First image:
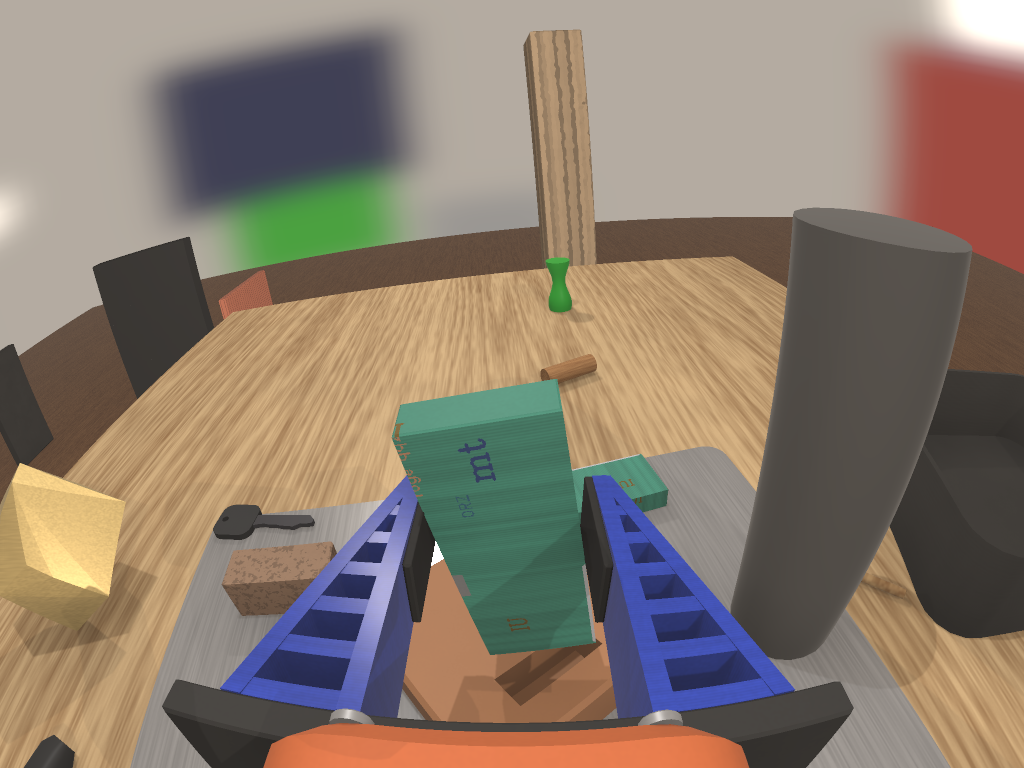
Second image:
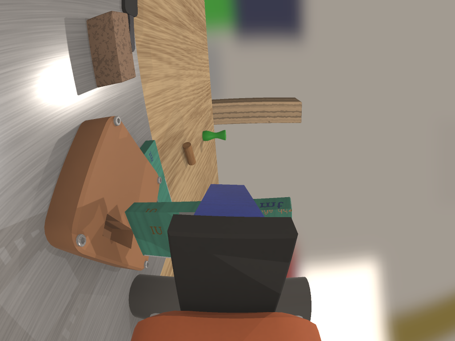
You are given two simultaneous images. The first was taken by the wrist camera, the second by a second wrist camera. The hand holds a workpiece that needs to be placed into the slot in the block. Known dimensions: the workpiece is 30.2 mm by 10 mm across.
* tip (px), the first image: [541, 635]
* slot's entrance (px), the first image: [549, 662]
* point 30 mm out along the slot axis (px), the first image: [545, 603]
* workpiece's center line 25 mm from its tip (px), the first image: [528, 589]
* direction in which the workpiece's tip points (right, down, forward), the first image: [0.18, 0.82, 0.55]
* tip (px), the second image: [137, 229]
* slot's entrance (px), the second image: [119, 232]
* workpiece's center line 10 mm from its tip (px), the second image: [152, 230]
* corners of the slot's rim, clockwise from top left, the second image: [107, 213], [133, 230], [131, 248], [102, 235]
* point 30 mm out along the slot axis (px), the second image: [166, 236]
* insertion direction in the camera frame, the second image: [-0.99, 0.02, 0.11]
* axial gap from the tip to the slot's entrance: 11.6 mm
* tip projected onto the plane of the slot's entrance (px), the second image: [120, 228]
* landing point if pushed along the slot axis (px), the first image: [543, 656]
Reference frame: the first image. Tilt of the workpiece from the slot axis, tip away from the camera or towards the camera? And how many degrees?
5° away
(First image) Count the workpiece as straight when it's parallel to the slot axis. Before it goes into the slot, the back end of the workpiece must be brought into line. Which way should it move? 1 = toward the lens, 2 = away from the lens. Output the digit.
2
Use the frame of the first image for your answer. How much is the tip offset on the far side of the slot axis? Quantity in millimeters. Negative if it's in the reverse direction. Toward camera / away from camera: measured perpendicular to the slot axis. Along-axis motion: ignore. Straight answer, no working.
2.4
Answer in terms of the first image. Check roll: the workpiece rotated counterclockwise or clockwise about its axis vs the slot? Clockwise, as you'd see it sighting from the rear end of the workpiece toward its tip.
clockwise
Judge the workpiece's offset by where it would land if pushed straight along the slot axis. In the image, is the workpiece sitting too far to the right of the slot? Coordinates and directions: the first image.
No
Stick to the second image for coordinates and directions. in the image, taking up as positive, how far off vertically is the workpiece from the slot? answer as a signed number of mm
+2.8 mm
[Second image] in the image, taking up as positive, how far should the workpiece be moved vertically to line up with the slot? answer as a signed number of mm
-2.8 mm
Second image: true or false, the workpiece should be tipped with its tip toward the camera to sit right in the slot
true
